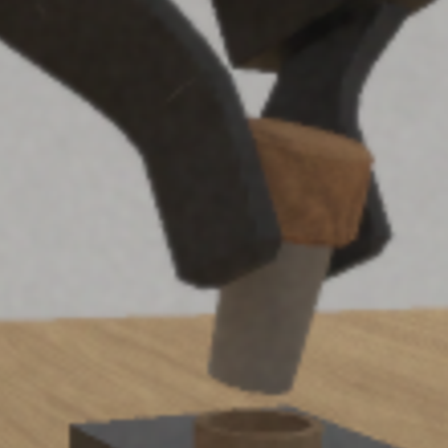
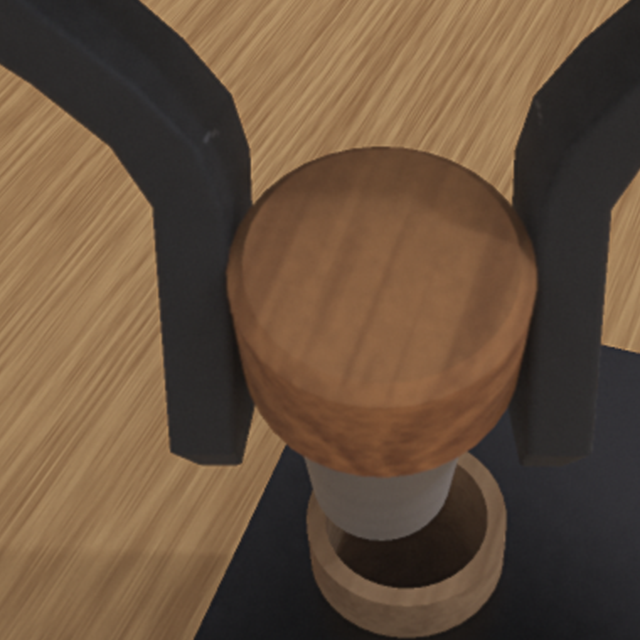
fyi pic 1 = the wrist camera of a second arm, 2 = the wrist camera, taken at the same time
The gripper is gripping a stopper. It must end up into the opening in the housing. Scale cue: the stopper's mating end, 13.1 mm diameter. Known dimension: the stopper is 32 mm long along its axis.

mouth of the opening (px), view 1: (259, 422)
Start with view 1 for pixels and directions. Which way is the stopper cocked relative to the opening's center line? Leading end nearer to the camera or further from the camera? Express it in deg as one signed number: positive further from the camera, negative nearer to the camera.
6.0
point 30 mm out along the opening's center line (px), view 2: (402, 272)
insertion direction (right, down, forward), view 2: [0.02, 0.66, 0.75]
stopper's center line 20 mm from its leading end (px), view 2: (381, 357)
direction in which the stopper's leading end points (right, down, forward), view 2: [-0.01, 0.50, 0.86]
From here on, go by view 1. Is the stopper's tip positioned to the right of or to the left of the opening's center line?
left
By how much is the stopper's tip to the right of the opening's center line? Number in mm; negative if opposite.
-1
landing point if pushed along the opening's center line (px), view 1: (248, 424)
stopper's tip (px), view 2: (381, 474)
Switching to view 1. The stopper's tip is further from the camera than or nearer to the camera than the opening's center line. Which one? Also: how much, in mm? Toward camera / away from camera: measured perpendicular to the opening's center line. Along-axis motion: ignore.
1 mm nearer
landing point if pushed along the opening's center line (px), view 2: (382, 513)
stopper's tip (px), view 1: (250, 378)
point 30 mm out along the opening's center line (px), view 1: (269, 191)
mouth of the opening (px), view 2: (406, 515)
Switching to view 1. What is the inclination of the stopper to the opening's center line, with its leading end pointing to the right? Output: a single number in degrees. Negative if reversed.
-9.5
